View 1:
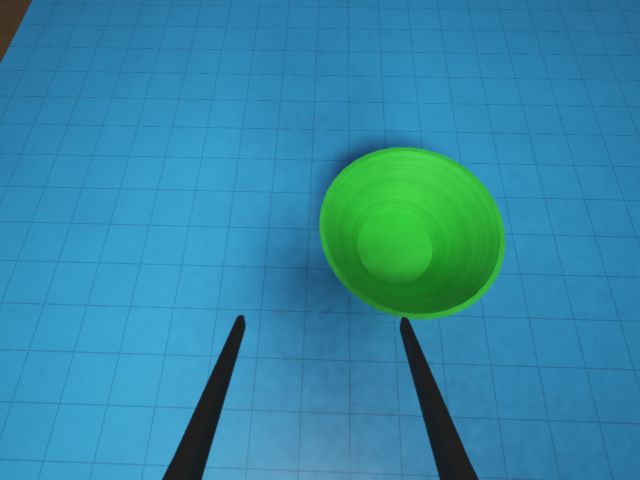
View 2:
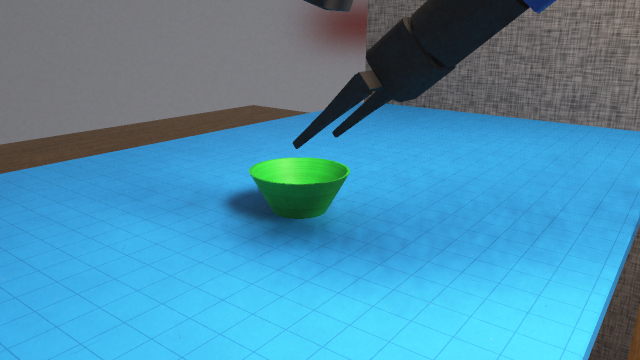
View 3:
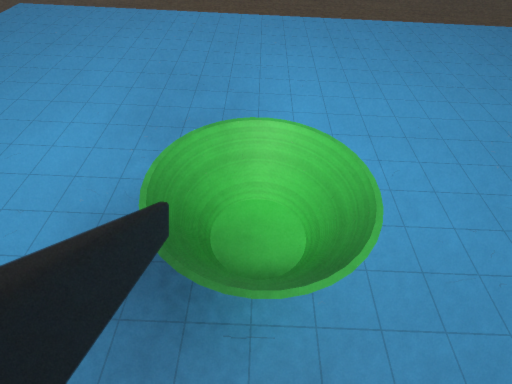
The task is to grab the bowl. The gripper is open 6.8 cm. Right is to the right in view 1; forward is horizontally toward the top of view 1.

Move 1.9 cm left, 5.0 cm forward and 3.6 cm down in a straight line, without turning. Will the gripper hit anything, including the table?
No.
